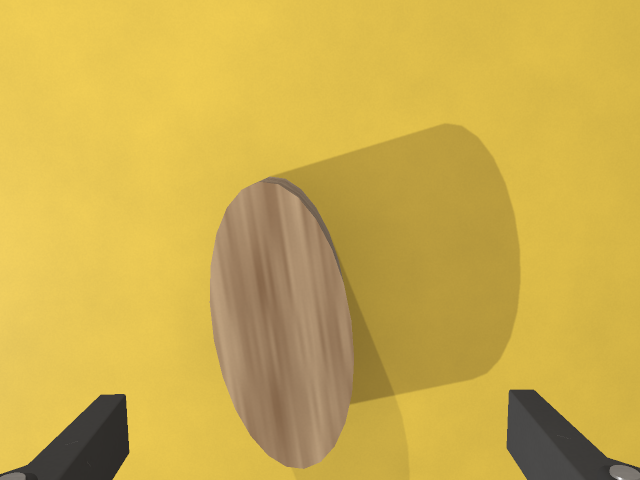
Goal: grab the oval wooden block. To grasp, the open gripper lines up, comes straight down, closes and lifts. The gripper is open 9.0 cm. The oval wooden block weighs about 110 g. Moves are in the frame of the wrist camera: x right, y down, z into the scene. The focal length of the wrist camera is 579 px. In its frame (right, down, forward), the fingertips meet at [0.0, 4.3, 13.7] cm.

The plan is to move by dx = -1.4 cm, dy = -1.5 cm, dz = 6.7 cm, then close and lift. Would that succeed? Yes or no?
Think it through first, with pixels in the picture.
Open fingertips: [151, 321] and [406, 318]
Their height above the table: 4.2 cm
Way in: clear.
The fingers overlap it by 0.3 cm from their tips.
Width at the pads: 4.8 cm
Once gripped, the pads press on it head-on.
Weight: about 110 g
Center of mass: [285, 313], 0.3 cm horizontally from the middle of where it's gripped
The pads can hold that.
Answer: Yes

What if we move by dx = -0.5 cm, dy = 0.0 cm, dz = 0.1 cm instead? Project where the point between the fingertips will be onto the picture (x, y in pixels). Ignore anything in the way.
[297, 421]

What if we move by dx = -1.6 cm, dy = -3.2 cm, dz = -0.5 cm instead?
[247, 287]

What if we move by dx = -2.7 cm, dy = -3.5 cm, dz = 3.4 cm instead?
[226, 268]

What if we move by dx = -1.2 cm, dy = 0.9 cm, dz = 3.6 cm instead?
[277, 413]

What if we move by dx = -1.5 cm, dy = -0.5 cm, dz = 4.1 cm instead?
[269, 363]

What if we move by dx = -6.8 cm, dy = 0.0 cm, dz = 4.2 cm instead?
[99, 379]
